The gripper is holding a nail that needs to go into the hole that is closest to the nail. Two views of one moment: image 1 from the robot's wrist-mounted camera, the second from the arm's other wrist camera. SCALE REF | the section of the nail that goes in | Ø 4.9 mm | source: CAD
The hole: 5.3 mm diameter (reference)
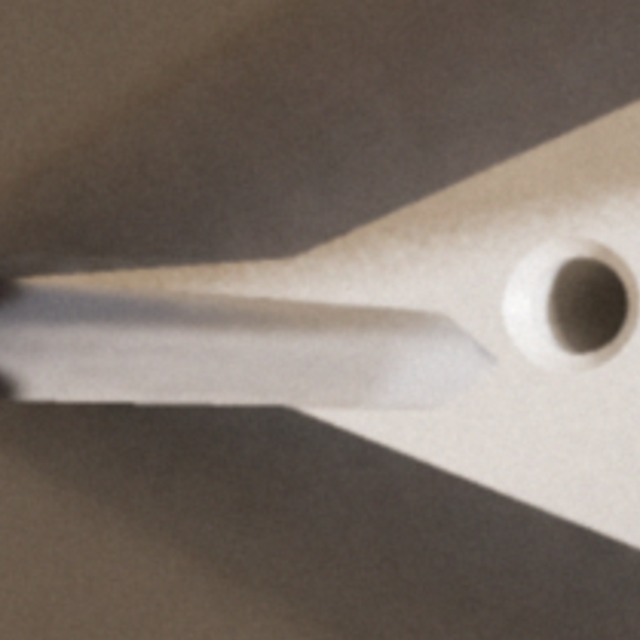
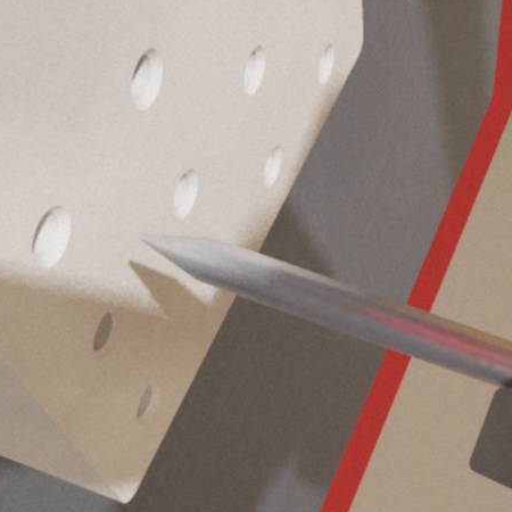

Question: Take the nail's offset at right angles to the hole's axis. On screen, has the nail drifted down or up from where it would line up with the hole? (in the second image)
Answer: Up
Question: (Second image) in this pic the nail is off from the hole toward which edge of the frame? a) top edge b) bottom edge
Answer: a
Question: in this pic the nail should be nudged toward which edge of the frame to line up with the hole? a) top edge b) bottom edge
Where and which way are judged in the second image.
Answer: b
